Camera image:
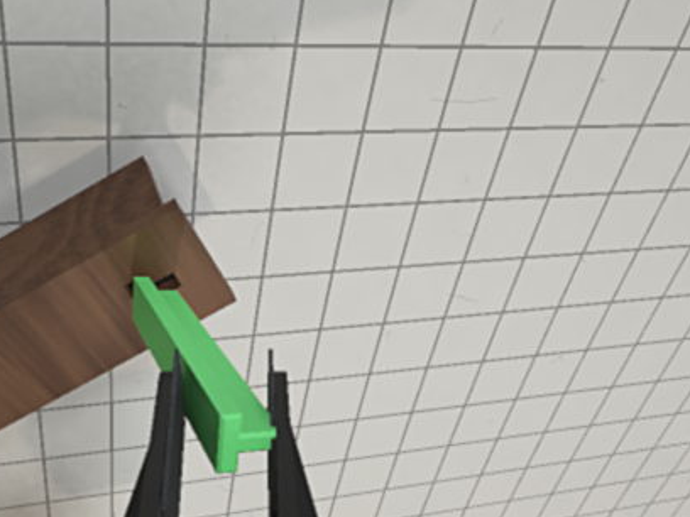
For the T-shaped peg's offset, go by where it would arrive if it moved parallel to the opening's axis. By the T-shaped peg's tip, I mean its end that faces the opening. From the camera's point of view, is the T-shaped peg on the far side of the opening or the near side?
The near side

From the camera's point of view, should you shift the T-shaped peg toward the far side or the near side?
The far side

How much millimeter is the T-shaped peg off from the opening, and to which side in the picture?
0.9 mm to the left

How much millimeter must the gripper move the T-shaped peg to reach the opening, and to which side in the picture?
0.9 mm to the right

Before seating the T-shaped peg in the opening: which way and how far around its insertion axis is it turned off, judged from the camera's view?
clockwise 34°

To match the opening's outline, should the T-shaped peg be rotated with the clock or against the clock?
against

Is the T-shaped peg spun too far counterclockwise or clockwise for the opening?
Clockwise

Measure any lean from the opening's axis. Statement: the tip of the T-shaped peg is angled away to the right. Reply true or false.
false

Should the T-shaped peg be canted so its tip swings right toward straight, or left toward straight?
Right

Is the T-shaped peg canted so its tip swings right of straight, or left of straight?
Left

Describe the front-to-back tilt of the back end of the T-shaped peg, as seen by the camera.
Leaning toward the camera

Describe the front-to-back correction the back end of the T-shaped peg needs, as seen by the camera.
Leaning away from the camera

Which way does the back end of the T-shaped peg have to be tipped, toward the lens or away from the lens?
Away from the lens
